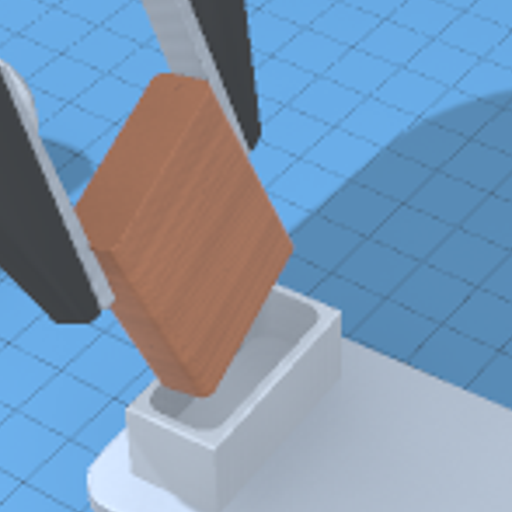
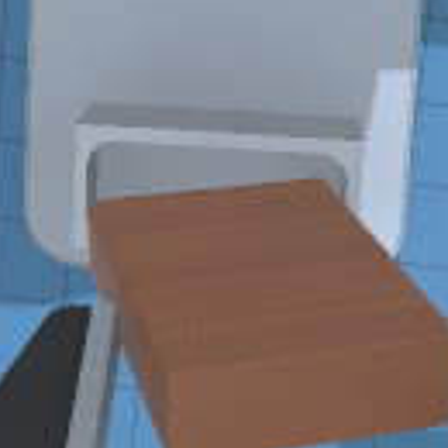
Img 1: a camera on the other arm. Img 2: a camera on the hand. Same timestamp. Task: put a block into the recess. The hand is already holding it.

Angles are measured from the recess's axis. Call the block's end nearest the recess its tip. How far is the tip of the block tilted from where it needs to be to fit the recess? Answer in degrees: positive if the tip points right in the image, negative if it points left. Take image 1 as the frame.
+18°
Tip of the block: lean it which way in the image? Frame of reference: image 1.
Left
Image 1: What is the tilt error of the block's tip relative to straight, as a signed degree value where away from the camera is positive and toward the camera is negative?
+11°
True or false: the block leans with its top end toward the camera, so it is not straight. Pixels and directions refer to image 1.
True
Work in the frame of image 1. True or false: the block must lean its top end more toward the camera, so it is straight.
False
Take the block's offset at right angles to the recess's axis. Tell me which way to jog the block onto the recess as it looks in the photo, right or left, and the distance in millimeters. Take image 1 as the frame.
Right, 0.9 millimeters
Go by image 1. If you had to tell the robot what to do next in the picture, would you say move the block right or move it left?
I'd say move it right.
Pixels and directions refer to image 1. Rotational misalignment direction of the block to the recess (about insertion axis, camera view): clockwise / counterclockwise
counterclockwise
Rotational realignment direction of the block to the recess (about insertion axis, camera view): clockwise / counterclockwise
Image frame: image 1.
clockwise
